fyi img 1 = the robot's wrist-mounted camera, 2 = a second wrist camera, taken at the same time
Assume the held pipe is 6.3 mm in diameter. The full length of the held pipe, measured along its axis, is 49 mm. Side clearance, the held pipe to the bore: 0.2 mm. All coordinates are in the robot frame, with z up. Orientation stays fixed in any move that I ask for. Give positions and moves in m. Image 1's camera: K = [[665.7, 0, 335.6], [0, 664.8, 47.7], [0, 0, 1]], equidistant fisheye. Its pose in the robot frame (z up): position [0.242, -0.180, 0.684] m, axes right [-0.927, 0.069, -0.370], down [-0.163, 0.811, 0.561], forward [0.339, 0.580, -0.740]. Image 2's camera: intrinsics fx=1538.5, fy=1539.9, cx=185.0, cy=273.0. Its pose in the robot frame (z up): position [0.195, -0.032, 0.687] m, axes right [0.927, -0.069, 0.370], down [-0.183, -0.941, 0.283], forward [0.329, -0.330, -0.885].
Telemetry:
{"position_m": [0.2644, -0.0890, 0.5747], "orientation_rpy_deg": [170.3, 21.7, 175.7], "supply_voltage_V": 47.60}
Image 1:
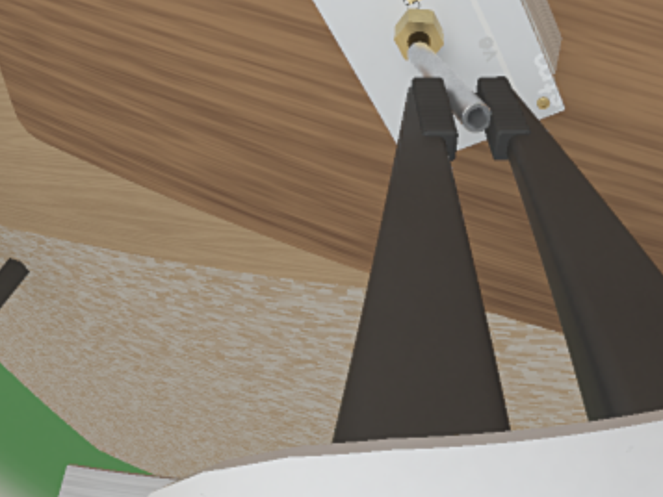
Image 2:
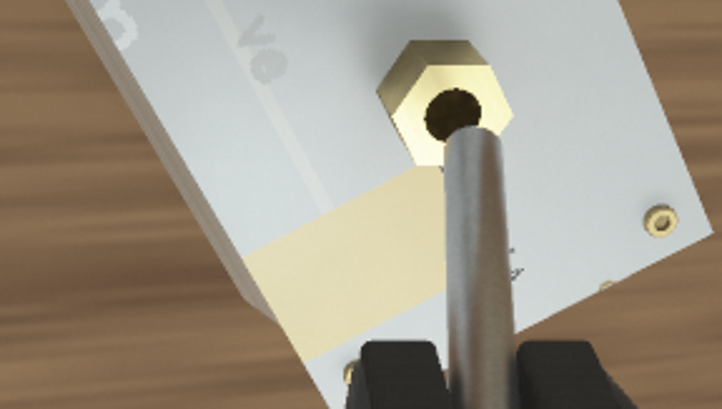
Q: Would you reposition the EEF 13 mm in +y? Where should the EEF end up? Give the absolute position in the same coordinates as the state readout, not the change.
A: [0.2644, -0.0760, 0.5747]

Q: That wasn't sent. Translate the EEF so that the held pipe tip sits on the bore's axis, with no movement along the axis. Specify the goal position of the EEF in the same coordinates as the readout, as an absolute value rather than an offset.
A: [0.2643, -0.0882, 0.5748]

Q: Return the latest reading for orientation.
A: [170.3, 21.7, 175.7]
